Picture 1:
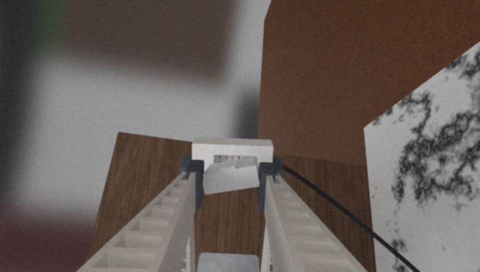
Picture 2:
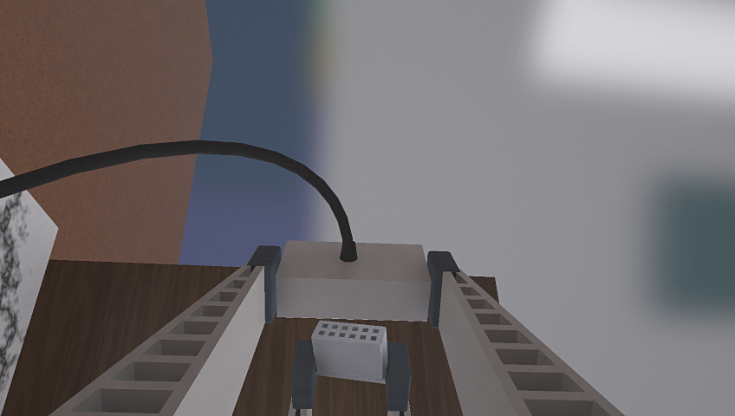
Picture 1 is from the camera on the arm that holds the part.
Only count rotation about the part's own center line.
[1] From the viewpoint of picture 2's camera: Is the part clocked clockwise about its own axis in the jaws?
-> Yes

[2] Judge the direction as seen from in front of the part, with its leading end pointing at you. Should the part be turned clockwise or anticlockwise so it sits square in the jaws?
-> Anticlockwise

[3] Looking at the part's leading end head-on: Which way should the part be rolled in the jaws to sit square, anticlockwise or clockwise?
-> Anticlockwise

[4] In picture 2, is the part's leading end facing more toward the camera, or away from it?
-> Toward
